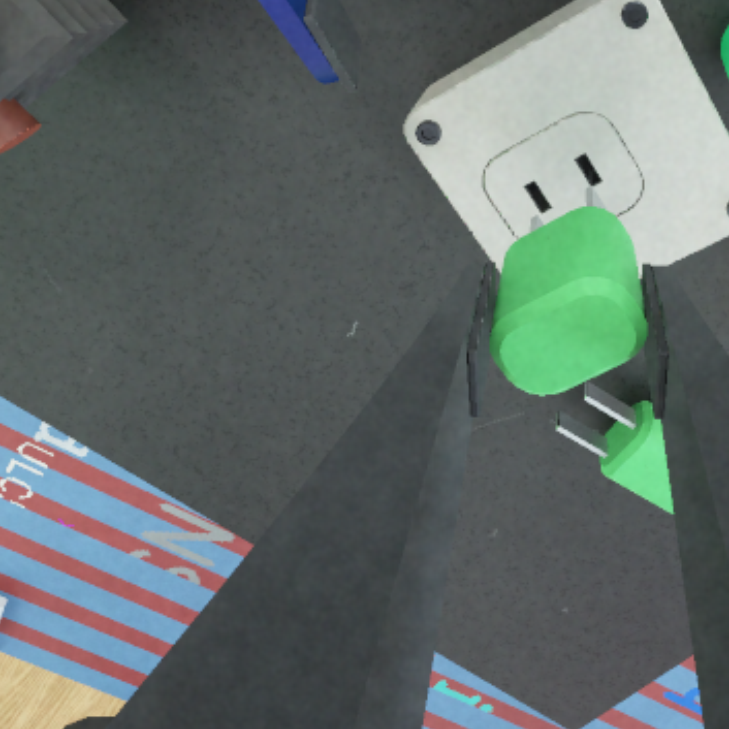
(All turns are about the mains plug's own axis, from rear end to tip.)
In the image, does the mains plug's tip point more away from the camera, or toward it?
away

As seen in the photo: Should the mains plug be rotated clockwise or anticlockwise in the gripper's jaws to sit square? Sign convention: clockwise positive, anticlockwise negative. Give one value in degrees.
31
